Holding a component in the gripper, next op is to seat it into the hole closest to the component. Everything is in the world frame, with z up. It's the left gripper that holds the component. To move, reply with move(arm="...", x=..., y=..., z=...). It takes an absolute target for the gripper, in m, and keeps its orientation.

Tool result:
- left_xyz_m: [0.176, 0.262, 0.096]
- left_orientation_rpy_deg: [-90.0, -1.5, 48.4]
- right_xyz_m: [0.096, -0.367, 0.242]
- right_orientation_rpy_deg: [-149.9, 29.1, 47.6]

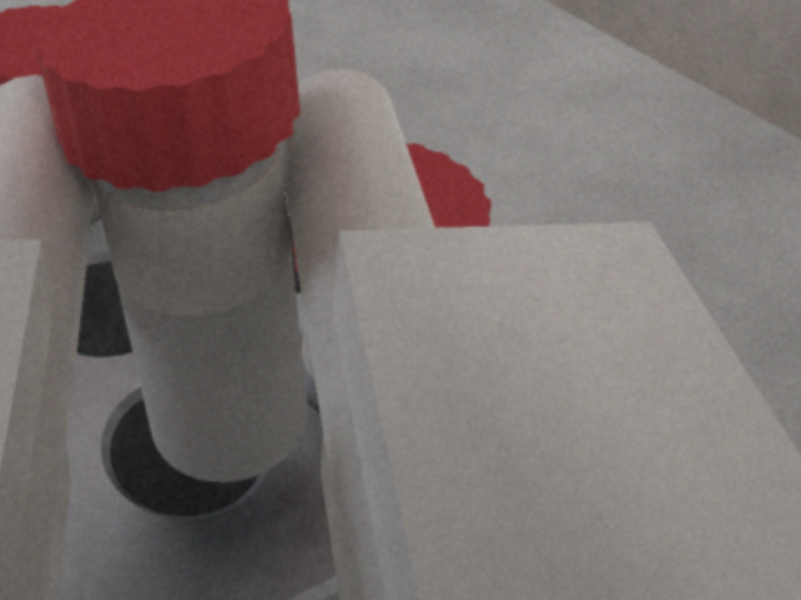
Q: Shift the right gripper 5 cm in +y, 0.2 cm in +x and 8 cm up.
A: move(arm="right", x=0.098, y=-0.317, z=0.322)

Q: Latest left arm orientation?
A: [-90.0, -1.5, 48.4]
